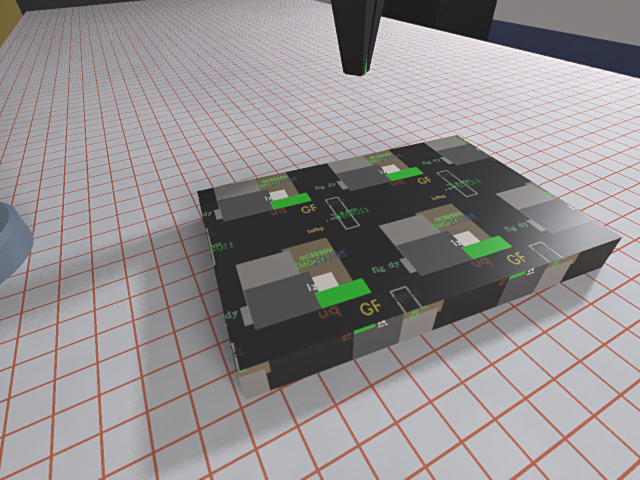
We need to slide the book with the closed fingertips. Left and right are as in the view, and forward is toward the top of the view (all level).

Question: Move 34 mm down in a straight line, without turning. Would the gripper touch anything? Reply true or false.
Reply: false
